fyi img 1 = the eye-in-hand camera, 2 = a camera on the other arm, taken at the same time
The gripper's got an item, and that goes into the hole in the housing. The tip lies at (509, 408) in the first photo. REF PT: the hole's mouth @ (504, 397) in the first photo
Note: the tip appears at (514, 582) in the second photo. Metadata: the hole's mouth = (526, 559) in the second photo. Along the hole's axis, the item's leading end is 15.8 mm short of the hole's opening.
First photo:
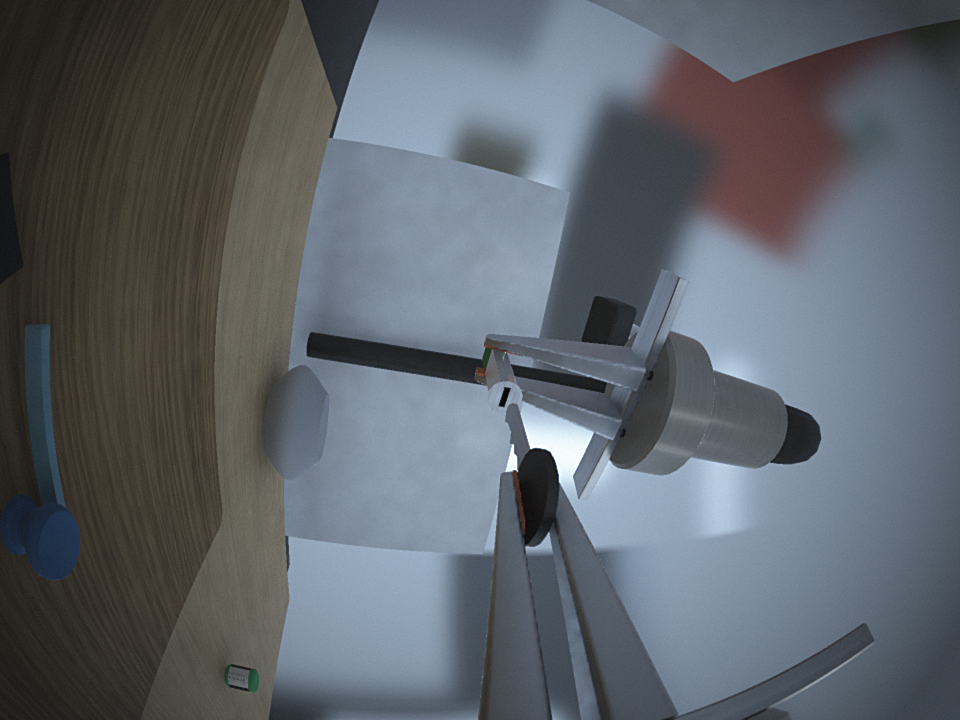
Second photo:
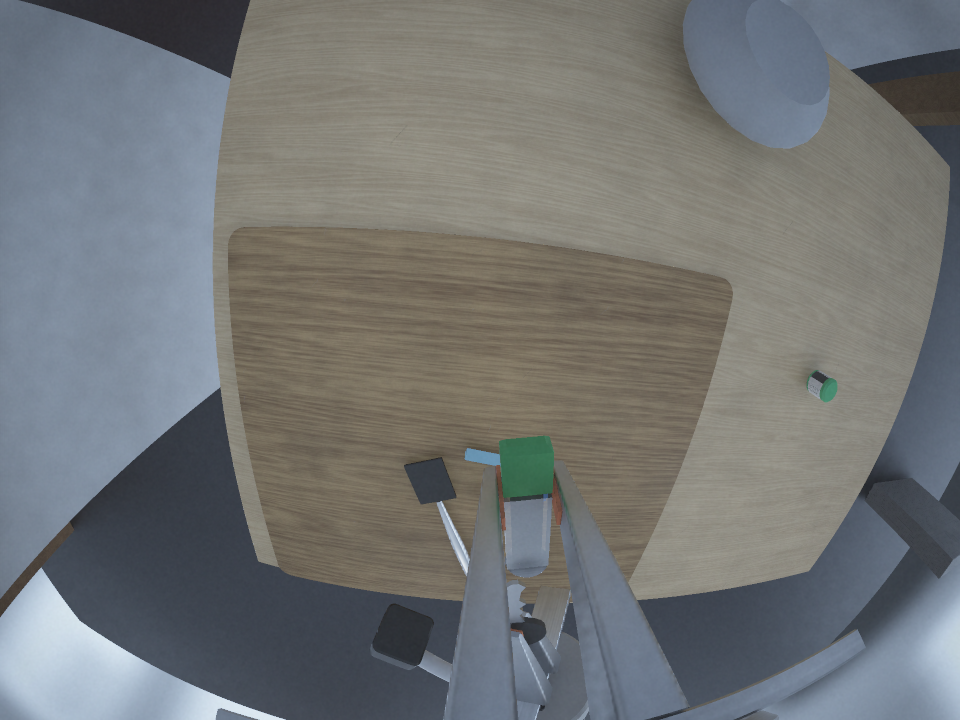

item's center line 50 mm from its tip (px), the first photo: (535, 508)
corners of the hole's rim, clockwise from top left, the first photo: (504, 386), (511, 388), (504, 407), (498, 406)
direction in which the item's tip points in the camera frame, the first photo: [-0.07, -0.43, 0.90]
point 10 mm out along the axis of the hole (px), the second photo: (526, 575)
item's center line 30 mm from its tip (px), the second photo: (515, 618)
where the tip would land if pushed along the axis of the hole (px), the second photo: (513, 557)
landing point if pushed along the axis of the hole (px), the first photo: (504, 387)
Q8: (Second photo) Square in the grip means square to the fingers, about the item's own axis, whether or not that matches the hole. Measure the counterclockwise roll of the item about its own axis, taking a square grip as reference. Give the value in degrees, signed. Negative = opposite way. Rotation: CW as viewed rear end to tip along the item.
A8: -21
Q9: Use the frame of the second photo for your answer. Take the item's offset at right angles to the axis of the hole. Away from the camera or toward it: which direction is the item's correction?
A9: Toward the camera.
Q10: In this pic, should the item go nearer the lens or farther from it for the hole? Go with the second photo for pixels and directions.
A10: Nearer
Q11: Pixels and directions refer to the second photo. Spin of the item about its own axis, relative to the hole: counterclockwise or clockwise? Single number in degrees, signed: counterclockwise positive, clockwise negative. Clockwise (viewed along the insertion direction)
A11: -1
